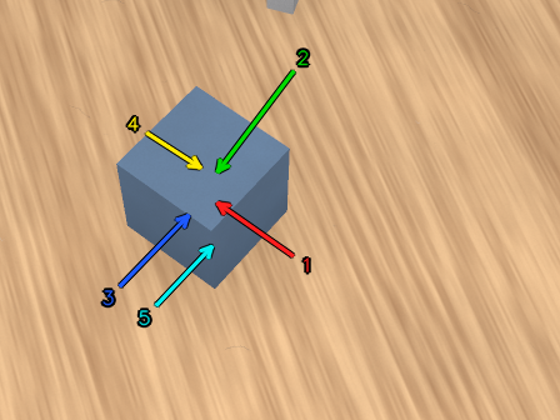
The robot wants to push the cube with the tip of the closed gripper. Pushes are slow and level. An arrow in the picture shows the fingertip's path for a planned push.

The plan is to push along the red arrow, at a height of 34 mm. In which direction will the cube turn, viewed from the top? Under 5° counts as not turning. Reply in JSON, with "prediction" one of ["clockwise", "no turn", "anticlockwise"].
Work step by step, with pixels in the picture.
The push goes from [292, 255] to [218, 203].
In the picture, it goes mostly left.
The center of mass is at [205, 188]. Projected to the push's height, it's at [204, 177].
The push's line passes below the center of mass.
Pushing left, below the center of mass, turns it clockwise.
Answer: {"prediction": "clockwise"}
